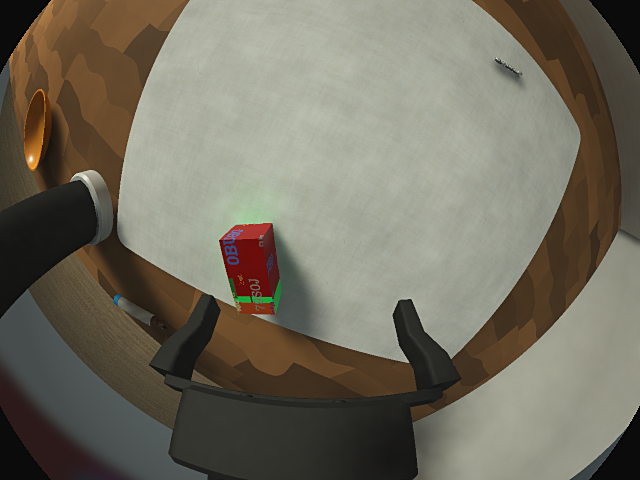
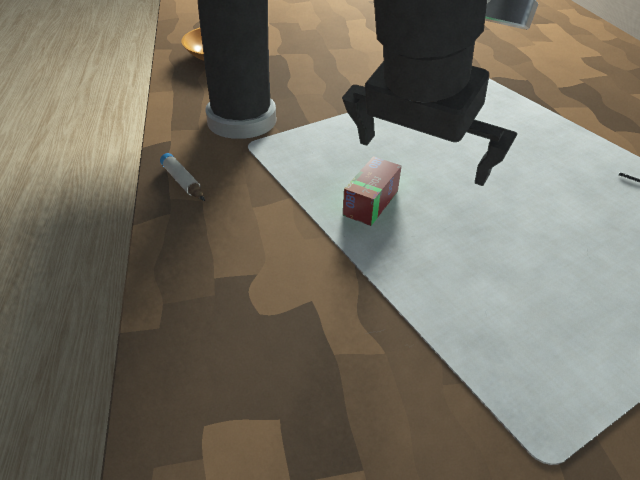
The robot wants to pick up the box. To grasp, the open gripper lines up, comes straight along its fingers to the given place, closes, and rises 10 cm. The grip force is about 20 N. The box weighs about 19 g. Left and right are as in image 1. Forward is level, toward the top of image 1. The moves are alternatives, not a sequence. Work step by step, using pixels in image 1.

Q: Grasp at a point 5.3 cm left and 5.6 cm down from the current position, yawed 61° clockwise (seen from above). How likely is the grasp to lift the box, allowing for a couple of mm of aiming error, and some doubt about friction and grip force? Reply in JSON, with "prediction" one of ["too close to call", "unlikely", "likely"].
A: Open fingertips: (208, 207) and (280, 309)
Their height above the table: 1.5 cm
Way in: clear.
The fingers overlap it by 2.2 cm from their tips.
Width at the pads: 7.4 cm
Once gripped, the pads press on it head-on.
Weight: about 19 g
Center of mass: (254, 269)
The pads can hold that.
Answer: {"prediction": "likely"}

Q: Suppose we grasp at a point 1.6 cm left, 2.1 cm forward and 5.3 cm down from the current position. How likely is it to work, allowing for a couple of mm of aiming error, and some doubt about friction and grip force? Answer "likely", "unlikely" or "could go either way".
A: Open fingertips: (221, 240) and (359, 242)
Their height above the table: 1.8 cm
Way in: clear.
The fingers overlap it by 1.9 cm from their tips.
Width at the pads: 3.7 cm
Once gripped, the pads press on it about 10° from head-on.
Weight: about 19 g
Center of mass: (254, 269)
The pads can hold that.
Answer: likely
